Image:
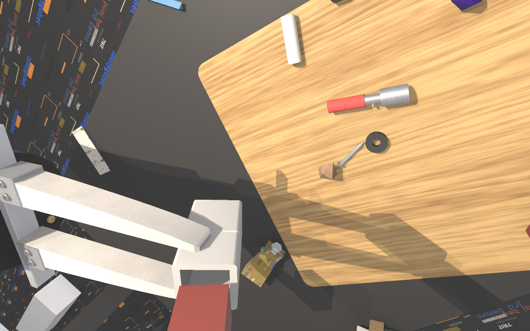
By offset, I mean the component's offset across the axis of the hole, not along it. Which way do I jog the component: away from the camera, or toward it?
toward
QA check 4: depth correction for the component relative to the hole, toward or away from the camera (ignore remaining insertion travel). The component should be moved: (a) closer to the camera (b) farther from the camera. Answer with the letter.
a
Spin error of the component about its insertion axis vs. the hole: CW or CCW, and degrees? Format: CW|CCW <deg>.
CCW 3
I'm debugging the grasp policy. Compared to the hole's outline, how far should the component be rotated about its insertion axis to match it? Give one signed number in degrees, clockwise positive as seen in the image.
3°
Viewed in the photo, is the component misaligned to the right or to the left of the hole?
Right
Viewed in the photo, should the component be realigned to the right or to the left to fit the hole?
Left
